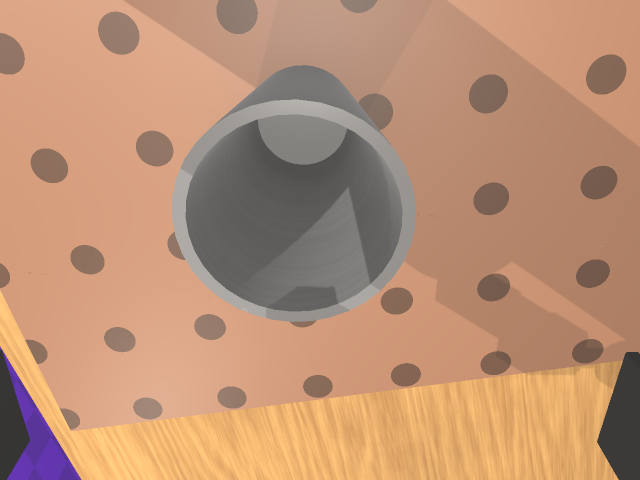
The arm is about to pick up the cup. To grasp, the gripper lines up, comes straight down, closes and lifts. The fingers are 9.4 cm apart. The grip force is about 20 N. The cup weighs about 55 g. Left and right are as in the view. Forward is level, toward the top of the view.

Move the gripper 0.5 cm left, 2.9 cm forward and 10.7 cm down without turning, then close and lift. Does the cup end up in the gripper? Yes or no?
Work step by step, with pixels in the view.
Open fingertips: (145, 75) and (453, 77)
Their height above the table: 5.7 cm
Way in: clear.
The fingers overlap it by 4.4 cm from their tips.
They meet a corner or a slope.
That's too steep for friction to hold.
Answer: No

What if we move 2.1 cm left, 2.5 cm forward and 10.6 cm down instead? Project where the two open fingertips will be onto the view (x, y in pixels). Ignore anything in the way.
(94, 89) and (400, 92)

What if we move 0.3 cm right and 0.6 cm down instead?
(54, 368) and (609, 370)

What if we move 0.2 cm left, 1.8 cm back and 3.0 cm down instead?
(93, 361) and (519, 363)
